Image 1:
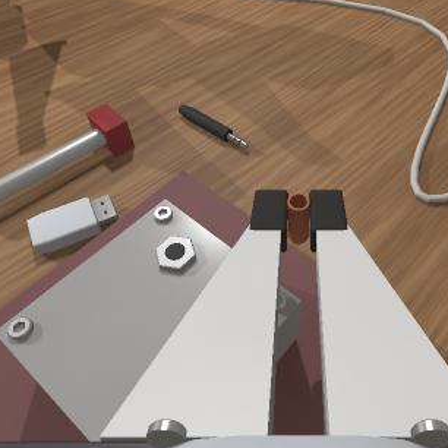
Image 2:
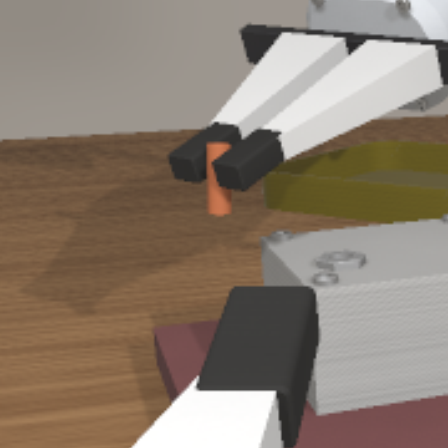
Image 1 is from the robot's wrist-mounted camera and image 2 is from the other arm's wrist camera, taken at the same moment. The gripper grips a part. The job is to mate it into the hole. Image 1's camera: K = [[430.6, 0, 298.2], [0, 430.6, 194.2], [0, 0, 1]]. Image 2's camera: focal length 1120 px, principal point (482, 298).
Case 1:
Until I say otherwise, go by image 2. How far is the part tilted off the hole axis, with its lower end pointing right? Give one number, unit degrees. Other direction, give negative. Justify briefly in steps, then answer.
Lower end at (219, 212)
10 mm back along its center line: (219, 177)
If it were straight, that would be at (216, 177)
The difference has a component of 2.6 px right
At about 3.61 px/mm, that's 2.6 / 3.61 = 0.7 mm
Its rear end leans asin(0.7 / 10) = 4° that way, so its lower end points left
Answer: -4
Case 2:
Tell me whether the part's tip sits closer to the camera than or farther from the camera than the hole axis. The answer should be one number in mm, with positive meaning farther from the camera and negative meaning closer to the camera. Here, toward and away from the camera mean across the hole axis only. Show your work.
Image 2: lower end at (219, 212), hole at (340, 256)
Image 1: lower end at (298, 235), hole at (175, 251)
Let g be the gap along the axis, d the offset away from image 2's camera, and s the offset to the right in image 2
s ≈ -32.4 mm
In image 2 it looks 14.2 mm out along the axis: 0.97 g + 0.24 d + 0.01 s = 14.2
In image 1 it looks -8.0 mm out along the axis: 0.55 g - 0.8 d - 0.24 s = -8.0
Solving: g = 8.6 mm, d = 25.7 mm
Answer: +25.7
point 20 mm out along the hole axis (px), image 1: (163, 216)
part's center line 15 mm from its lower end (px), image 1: (298, 209)
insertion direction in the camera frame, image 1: [-0.05, 0.62, 0.78]
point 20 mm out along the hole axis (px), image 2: (336, 183)
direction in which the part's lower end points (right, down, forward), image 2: [-0.05, 0.96, 0.27]
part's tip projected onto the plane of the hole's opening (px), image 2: (222, 242)
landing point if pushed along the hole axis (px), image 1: (297, 249)
